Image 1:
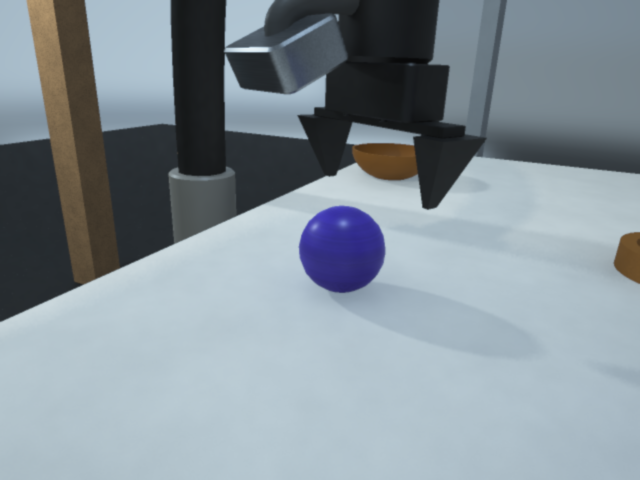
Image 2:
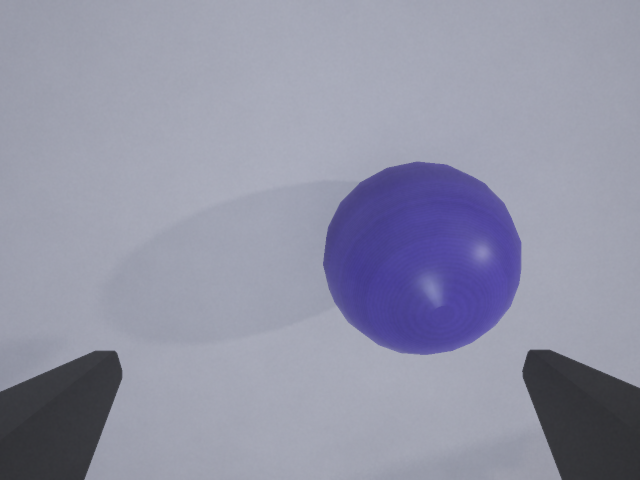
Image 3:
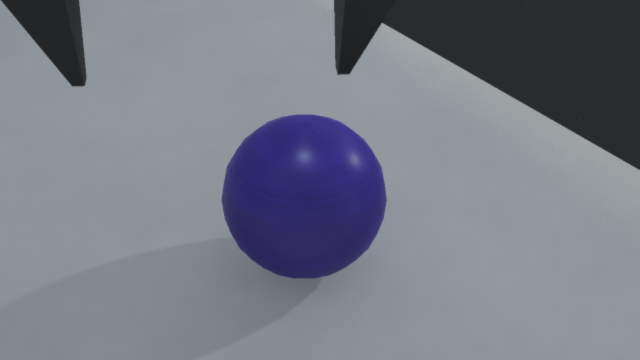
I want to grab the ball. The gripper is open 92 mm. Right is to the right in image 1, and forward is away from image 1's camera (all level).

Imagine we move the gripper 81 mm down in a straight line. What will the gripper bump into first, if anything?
The ball
